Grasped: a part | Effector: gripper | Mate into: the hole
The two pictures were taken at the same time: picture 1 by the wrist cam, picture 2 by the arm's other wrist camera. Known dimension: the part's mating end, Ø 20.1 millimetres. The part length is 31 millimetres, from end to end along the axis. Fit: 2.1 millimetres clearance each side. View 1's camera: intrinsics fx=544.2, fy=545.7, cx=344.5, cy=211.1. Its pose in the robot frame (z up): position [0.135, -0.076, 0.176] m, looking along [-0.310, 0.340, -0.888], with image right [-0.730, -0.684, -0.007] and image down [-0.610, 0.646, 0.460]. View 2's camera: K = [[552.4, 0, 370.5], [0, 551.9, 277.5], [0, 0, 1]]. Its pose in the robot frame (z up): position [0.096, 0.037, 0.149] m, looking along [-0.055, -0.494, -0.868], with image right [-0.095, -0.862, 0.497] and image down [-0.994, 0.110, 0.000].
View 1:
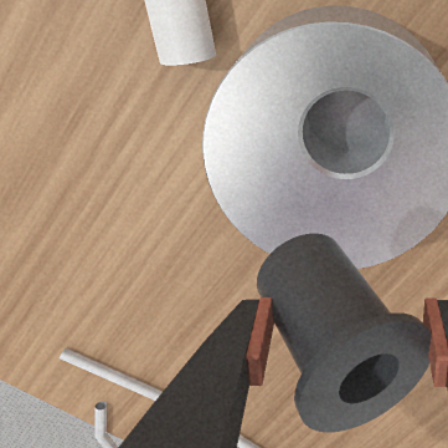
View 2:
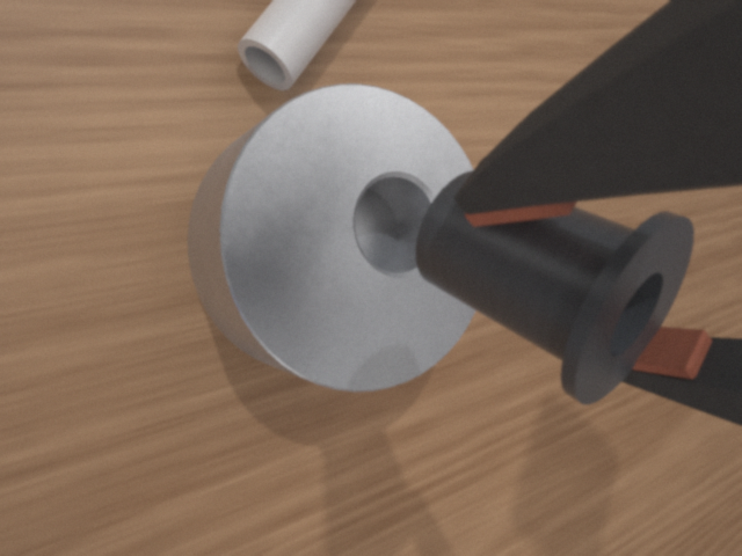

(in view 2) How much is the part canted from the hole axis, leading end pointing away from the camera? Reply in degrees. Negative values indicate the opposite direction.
-12
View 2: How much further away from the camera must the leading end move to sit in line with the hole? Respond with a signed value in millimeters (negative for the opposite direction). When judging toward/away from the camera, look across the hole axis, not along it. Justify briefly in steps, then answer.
View 2: leading end at (459, 229), hole at (400, 224)
View 1: leading end at (300, 271), hole at (346, 135)
Let g be the gap along the axis, d the offset away from view 2's camera, and s the offset downward in view 2
s ≈ 2.6 mm
In view 2 it looks 9.4 mm out along the axis: 0.55 g + 0.84 d - 0.01 s = 9.4
In view 1 it looks 29.3 mm out along the axis: 0.33 g - 0.73 d + 0.6 s = 29.3
Solving: g = 44.5 mm, d = -17.9 mm
=> 17.9
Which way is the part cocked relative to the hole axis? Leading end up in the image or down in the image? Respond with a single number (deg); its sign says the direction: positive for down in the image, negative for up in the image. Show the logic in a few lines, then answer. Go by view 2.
Leading end at (459, 229)
30 mm back along its center line: (633, 313)
If it were straight, that would be at (622, 210)
The difference has a component of 109.1 px down in the image
At about 8.06 px/mm, that's 109.1 / 8.06 = 13.5 mm
Its tail end leans asin(13.5 / 30) = 27° that way, so its leading end points up in the image
=> -27
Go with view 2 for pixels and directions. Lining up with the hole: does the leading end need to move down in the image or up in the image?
up
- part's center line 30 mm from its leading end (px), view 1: (368, 376)
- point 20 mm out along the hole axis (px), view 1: (345, 162)
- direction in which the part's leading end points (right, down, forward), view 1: [-0.45, -0.54, 0.71]
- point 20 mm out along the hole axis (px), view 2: (449, 217)
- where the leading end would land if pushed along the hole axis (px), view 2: (338, 244)
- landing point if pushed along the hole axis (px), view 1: (313, 185)
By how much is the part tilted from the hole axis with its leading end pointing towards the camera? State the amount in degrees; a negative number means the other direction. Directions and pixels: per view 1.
7
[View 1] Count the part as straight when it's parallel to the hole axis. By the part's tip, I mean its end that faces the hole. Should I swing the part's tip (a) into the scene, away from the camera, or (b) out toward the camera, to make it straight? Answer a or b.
a
